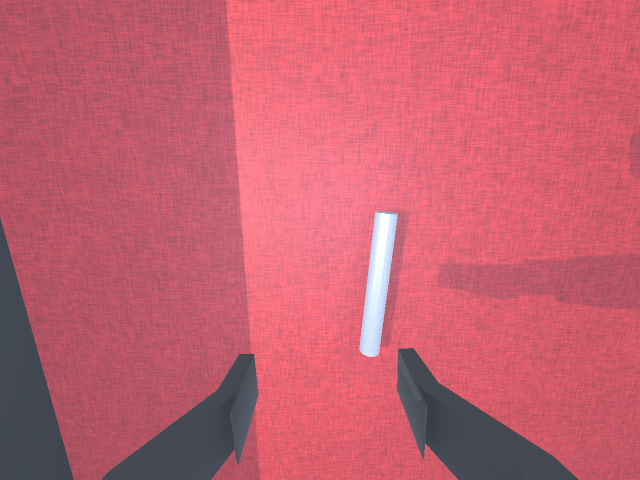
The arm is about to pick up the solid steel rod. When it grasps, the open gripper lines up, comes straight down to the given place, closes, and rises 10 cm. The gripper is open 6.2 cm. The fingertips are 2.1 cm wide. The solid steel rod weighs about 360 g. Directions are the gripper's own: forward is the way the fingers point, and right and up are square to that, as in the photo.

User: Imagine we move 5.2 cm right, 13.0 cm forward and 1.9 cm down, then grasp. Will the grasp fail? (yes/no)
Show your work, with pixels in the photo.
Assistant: Open fingertips: [345, 289] and [410, 286]
Their height above the table: 1.7 cm
Way in: clear.
The fingers overlap it by 0.3 cm from their tips.
They meet a corner or a slope.
That's too steep for friction to hold.
Answer: yes

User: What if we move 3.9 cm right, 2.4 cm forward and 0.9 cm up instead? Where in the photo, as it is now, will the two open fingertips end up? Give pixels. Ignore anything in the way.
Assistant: [339, 323] and [458, 319]

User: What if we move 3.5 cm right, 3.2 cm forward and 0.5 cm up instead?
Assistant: [332, 323] and [443, 319]

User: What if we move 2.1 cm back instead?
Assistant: [242, 416] and [414, 411]

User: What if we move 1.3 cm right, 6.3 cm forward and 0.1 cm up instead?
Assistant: [297, 304] and [388, 301]

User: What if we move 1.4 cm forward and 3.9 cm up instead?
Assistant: [256, 278] and [390, 273]

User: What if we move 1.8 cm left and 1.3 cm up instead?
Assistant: [211, 350] and [355, 345]

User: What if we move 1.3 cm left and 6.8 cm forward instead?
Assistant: [261, 304] and [350, 300]
